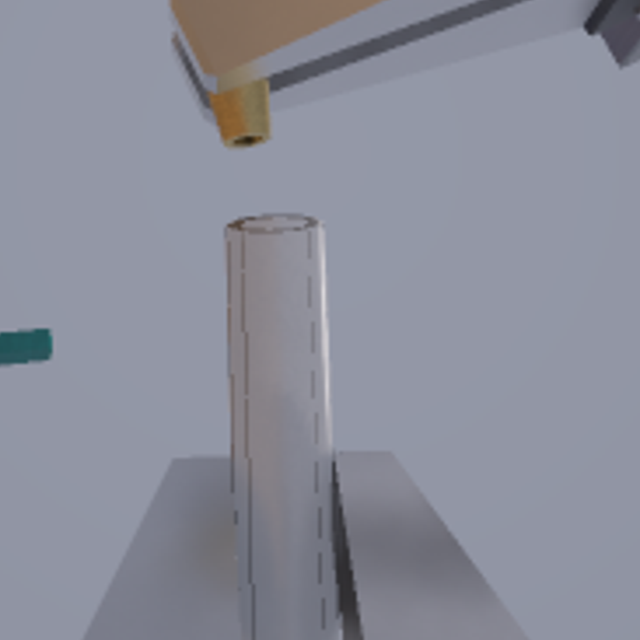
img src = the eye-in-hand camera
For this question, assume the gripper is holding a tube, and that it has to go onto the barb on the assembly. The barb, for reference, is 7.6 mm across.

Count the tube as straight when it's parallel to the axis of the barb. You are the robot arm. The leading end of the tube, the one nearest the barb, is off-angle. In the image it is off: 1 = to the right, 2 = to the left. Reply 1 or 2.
1
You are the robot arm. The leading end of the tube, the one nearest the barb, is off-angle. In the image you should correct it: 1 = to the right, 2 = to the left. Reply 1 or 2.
2
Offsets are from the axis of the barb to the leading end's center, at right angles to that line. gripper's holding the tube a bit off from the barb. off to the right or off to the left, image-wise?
to the right
